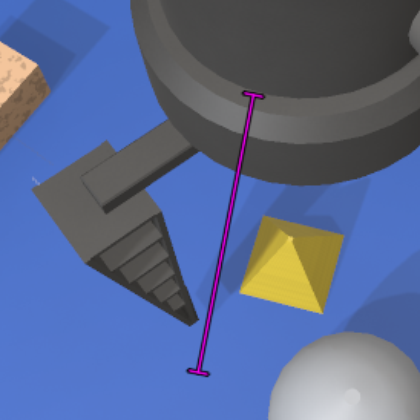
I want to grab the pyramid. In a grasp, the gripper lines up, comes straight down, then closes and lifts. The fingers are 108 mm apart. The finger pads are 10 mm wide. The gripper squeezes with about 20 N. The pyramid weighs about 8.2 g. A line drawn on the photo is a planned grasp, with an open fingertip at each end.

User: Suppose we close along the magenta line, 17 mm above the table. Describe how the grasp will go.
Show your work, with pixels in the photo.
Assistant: Open fingertips: [198, 372] and [253, 95]
Way in: clear.
Between the pads: nothing. They close 12 mm to the side of it.
Answer: The fingers miss it, and close on air.
